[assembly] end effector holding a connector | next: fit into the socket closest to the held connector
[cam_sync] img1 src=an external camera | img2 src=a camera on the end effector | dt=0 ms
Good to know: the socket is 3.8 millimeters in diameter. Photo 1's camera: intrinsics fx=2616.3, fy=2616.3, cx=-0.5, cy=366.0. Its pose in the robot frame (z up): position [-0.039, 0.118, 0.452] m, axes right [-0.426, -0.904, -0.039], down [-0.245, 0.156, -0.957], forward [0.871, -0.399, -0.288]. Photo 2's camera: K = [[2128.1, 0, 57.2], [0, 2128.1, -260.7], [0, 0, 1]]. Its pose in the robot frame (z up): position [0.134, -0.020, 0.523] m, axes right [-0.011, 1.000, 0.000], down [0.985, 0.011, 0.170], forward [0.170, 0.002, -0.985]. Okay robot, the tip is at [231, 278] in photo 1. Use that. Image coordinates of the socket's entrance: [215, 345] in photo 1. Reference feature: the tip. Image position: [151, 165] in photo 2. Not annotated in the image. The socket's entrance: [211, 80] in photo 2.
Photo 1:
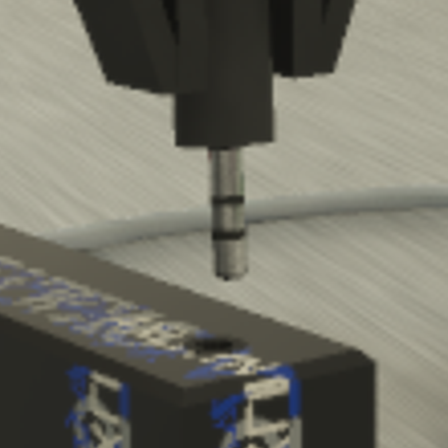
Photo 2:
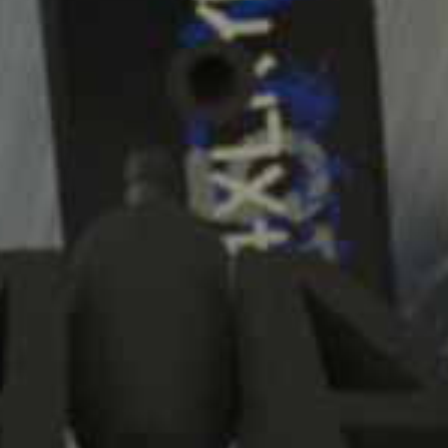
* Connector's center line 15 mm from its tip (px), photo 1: [224, 133]
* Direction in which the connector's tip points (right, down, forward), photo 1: [0.06, 0.99, 0.16]
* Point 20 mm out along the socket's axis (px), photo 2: [234, 184]
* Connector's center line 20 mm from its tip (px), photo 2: [152, 325]
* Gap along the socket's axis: 5.4 mm
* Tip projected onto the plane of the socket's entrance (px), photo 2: [148, 137]
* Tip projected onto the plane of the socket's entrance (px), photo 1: [231, 328]
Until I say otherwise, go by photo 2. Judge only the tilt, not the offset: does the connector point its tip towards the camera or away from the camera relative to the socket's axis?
Towards
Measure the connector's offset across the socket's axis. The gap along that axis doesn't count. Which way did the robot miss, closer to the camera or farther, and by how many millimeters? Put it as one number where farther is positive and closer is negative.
+3.5 mm
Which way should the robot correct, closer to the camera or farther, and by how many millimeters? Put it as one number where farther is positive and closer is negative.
-3.5 mm
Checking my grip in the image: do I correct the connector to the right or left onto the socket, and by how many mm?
Right, 5.2 mm
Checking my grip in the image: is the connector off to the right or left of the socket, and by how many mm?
Left, 5.2 mm
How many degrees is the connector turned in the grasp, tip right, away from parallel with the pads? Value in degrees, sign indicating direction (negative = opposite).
+2
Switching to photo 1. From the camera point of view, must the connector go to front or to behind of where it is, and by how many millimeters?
To front, 6.1 mm
